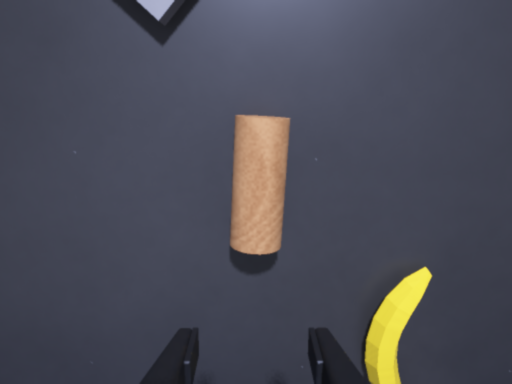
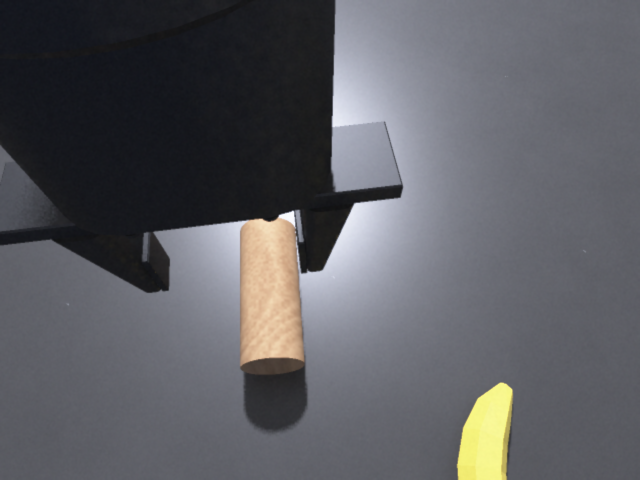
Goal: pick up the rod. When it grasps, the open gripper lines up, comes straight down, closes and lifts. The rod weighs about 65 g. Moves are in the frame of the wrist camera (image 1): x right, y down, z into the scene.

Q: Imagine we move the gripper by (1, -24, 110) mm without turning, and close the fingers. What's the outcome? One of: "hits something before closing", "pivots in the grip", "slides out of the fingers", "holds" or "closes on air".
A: slides out of the fingers

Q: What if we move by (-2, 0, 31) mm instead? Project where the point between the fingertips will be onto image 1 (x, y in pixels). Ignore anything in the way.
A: (250, 317)

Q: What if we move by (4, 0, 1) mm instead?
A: (262, 339)

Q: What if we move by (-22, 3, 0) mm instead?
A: (202, 347)

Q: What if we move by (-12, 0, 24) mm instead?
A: (228, 321)

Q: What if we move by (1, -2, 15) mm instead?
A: (255, 323)

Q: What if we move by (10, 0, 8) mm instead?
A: (275, 333)

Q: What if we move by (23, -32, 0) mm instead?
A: (306, 265)

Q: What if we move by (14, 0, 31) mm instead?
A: (281, 317)
